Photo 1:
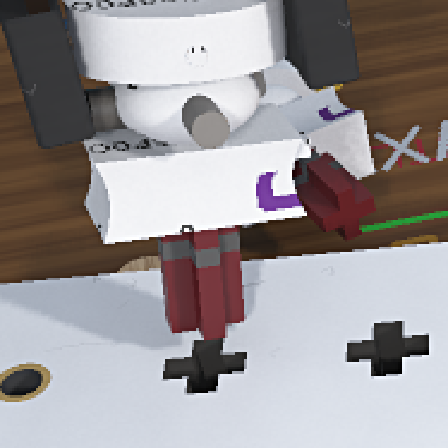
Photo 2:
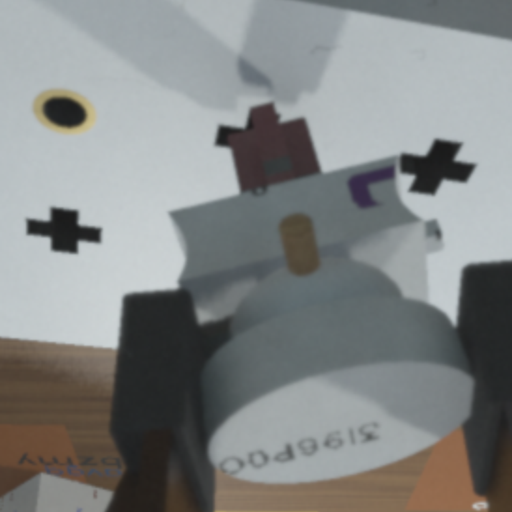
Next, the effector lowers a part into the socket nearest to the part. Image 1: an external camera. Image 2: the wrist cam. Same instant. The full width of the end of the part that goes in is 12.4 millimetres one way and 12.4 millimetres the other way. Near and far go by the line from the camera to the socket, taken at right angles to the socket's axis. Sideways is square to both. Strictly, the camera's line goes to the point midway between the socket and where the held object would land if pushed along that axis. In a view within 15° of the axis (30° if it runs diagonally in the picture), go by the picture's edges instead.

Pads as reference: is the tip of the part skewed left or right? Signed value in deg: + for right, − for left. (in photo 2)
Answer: -8
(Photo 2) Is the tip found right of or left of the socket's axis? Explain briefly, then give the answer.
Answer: Tip at (268, 135), socket at (257, 141)
Gap along the axis ≈ 4.2 mm
Pushed straight in, it lands at (268, 115)
Its miss has a component of 10.8 px right
Scale that way ≈ 6.18 px/mm
Offset = 10.8 / 6.18 = 1.7 mm
Answer: Right
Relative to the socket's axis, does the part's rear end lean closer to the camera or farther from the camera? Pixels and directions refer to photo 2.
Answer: Closer
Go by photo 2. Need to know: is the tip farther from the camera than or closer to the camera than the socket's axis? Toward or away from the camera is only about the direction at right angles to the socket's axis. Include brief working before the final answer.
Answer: Photo 2: tip at (268, 135), socket at (257, 141)
Photo 1: tip at (206, 323), socket at (204, 365)
Let g be the gap along the axis, d the offset away from photo 2's camera, and s the offset to the right in photo 2
s ≈ 1.7 mm
In photo 2 it looks -1.0 mm out along the axis: 0.73 g + 0.69 d - 0.01 s = -1.0
In photo 1 it looks 6.8 mm out along the axis: 0.78 g - 0.62 d - 0.06 s = 6.8
Solving: g = 4.2 mm, d = -5.9 mm
Answer: Closer
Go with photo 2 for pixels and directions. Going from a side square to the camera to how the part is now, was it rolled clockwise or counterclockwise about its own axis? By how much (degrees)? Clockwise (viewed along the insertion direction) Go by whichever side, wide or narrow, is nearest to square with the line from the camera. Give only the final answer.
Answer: Clockwise, 1°
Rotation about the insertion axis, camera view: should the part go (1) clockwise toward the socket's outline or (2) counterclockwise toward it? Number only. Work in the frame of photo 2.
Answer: 1
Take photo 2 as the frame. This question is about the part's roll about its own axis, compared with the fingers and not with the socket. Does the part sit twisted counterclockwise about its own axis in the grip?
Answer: Yes
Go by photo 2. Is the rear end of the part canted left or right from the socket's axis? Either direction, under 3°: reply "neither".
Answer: Right
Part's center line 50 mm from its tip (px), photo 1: (179, 33)
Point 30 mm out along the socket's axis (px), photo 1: (159, 220)
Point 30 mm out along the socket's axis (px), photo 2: (255, 293)
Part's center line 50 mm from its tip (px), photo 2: (333, 385)
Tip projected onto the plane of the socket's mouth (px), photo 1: (211, 341)
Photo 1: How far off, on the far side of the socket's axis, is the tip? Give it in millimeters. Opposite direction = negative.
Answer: +5.7
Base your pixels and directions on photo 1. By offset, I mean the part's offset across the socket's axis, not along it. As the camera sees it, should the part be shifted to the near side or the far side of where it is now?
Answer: the near side
